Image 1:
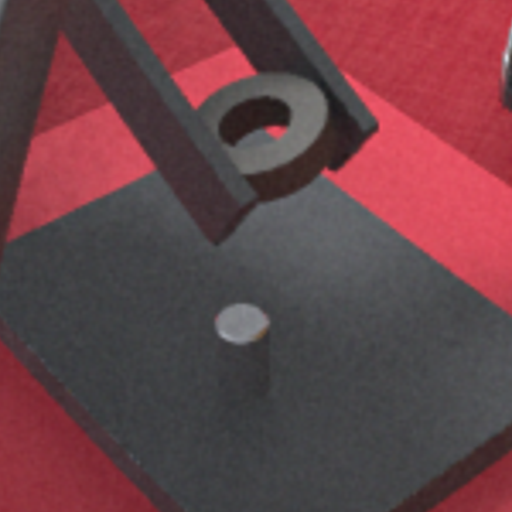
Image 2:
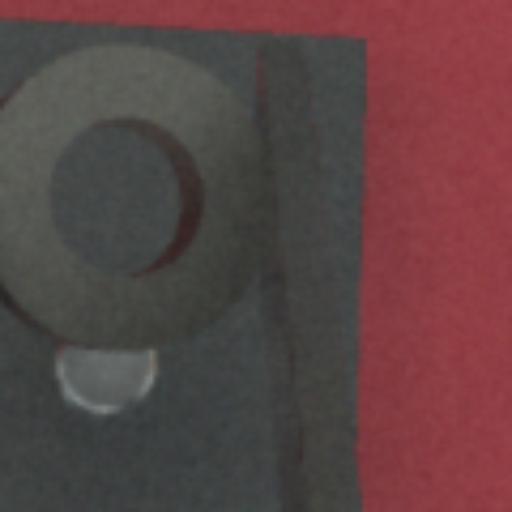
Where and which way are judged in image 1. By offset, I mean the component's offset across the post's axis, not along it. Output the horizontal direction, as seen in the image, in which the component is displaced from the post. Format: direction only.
right
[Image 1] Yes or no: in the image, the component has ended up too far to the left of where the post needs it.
No
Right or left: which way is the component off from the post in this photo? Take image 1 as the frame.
It's off to the right.
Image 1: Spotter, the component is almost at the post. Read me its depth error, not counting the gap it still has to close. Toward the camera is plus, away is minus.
+5.3 mm
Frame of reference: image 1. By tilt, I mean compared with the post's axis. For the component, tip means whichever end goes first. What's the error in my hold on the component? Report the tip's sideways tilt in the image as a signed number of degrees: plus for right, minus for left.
14.2°
